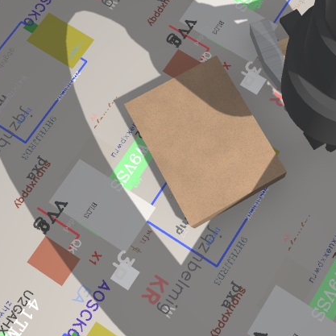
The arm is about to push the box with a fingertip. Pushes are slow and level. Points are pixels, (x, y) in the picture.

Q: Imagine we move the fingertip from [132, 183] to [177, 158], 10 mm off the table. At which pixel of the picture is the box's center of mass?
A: [205, 141]

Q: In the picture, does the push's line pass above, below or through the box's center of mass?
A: Through it

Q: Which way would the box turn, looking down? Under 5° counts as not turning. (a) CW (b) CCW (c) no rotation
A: c
